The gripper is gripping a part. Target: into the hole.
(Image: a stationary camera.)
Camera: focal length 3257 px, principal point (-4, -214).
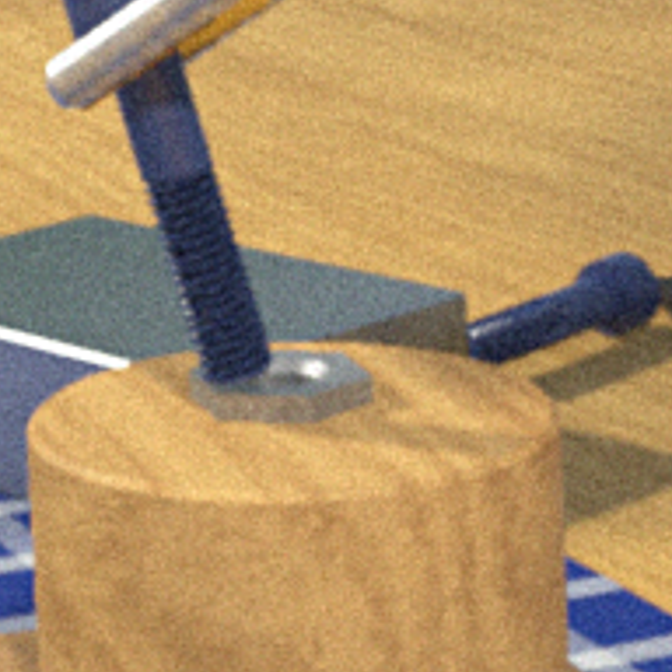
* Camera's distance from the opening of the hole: 35.3 cm
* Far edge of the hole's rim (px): (279, 361)

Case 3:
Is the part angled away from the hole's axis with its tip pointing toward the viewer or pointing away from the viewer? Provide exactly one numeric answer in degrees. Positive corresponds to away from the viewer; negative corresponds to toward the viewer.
3
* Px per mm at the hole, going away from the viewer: 2.6

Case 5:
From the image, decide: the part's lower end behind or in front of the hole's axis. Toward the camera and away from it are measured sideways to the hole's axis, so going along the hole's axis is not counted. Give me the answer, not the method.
In front
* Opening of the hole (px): (280, 372)
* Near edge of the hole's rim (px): (280, 383)

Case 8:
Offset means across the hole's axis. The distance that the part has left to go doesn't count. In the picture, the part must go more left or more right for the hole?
More right
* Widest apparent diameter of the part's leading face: 73 px
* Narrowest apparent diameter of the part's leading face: 23 px

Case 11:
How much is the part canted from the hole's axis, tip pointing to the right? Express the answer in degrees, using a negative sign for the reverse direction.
14

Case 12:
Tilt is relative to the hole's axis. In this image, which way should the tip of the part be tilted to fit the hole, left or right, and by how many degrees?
Left, 14 degrees
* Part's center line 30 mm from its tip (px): (156, 102)
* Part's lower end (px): (239, 371)
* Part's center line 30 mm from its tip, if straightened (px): (226, 88)
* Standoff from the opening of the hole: 2.0 mm
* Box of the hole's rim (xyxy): [241, 361, 318, 383]
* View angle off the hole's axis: 74°
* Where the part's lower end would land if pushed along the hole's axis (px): (240, 390)
